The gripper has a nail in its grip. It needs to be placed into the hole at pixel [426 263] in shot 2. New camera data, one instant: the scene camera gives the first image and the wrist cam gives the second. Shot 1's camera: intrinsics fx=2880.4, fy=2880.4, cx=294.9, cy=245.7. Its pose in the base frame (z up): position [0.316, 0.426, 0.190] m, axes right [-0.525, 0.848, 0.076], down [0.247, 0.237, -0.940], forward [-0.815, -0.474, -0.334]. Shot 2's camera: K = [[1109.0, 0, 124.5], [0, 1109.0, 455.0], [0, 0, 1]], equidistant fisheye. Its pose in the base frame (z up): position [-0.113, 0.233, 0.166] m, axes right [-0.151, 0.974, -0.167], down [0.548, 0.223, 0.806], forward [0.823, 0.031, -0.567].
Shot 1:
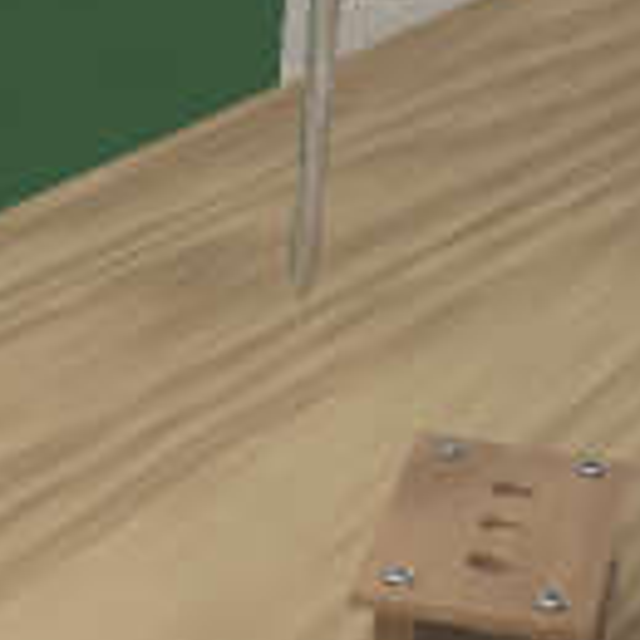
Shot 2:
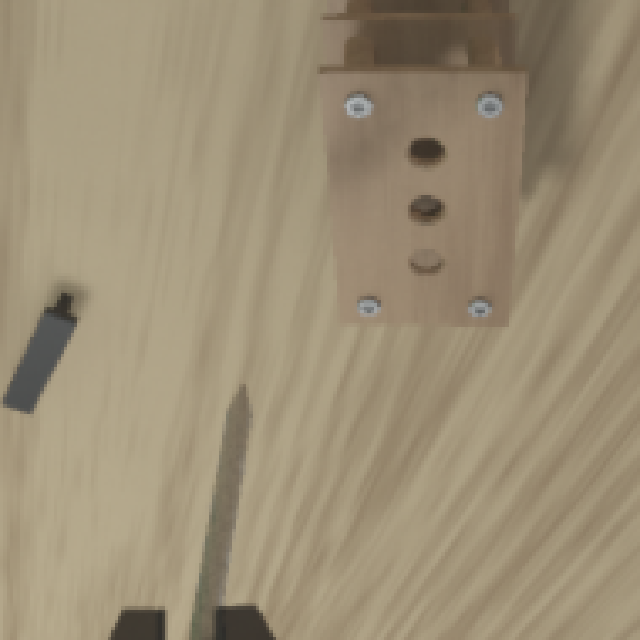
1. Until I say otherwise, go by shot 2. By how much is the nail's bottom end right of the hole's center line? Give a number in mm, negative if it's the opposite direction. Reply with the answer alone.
-28
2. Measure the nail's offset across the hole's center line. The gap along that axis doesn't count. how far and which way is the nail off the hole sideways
28 mm left
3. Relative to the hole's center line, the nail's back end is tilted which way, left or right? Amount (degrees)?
left, 1°
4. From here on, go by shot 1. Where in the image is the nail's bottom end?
(301, 305)
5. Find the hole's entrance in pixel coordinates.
(489, 561)
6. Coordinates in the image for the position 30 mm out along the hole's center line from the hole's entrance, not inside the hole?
(512, 345)
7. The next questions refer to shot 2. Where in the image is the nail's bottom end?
(243, 384)
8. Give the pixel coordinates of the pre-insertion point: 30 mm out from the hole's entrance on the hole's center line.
(428, 401)
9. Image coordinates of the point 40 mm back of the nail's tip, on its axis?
(207, 612)
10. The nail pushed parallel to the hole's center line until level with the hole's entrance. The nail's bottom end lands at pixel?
(261, 248)
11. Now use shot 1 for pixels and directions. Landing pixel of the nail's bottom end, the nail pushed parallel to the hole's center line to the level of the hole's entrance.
(283, 517)
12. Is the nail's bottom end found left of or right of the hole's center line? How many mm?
left, 27 mm
